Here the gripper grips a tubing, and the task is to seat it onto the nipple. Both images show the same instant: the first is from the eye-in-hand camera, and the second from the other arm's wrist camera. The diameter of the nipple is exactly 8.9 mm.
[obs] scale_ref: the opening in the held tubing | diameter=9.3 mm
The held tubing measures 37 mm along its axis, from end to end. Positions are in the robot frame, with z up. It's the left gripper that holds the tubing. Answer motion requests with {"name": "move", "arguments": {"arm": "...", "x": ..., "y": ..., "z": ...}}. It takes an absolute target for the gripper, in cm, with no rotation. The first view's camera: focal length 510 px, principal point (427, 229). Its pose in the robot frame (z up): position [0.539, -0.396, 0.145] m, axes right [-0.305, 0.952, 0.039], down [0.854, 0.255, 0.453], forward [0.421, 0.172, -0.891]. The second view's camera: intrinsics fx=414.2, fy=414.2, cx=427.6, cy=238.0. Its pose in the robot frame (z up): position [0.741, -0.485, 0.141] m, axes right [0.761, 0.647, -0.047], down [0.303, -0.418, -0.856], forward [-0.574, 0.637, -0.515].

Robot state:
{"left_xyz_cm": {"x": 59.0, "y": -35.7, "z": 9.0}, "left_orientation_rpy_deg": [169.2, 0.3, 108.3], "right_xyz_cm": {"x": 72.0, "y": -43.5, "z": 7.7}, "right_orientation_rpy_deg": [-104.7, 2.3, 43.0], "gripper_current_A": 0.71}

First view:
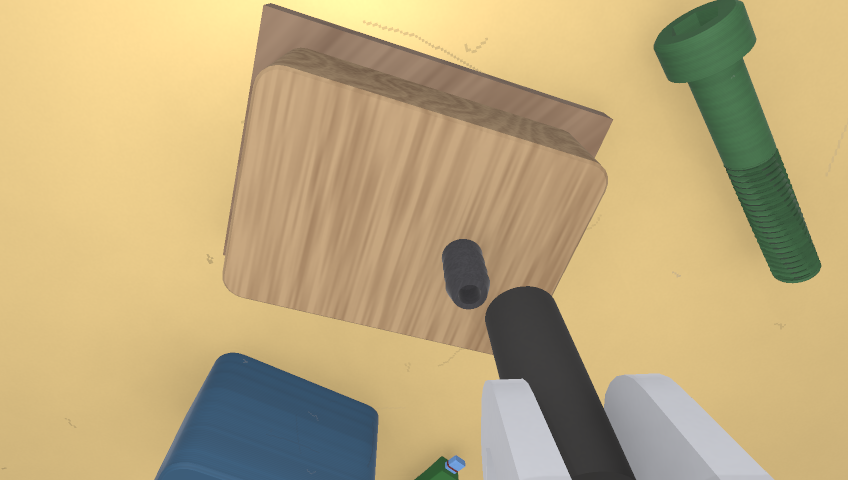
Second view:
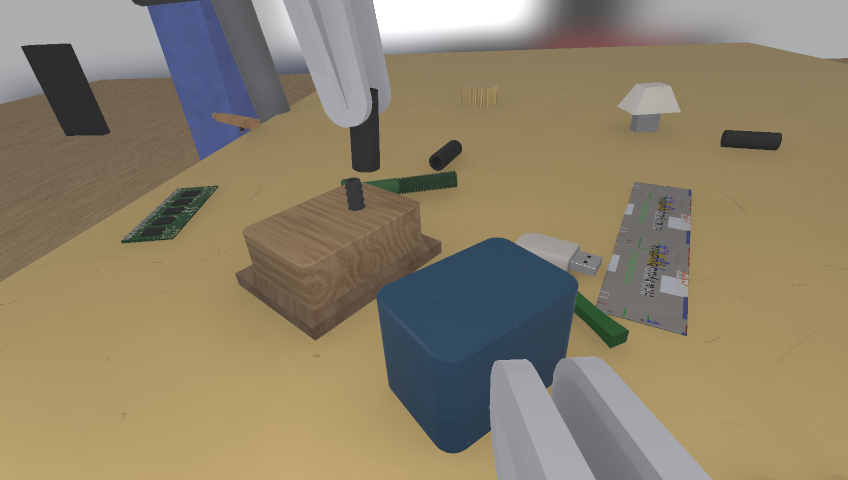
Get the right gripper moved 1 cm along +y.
{"name": "move", "arguments": {"arm": "right", "x": 72.0, "y": -42.5, "z": 7.7}}

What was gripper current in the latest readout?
0.71 A
